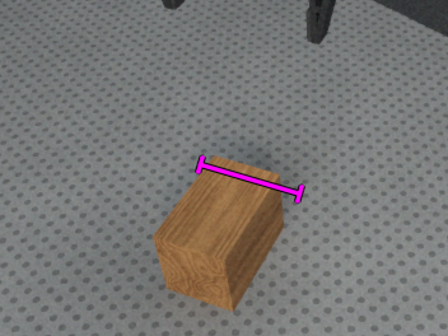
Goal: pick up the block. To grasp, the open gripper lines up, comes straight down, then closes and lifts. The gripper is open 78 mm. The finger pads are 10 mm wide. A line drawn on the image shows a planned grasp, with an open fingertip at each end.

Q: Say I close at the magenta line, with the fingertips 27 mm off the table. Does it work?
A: No.
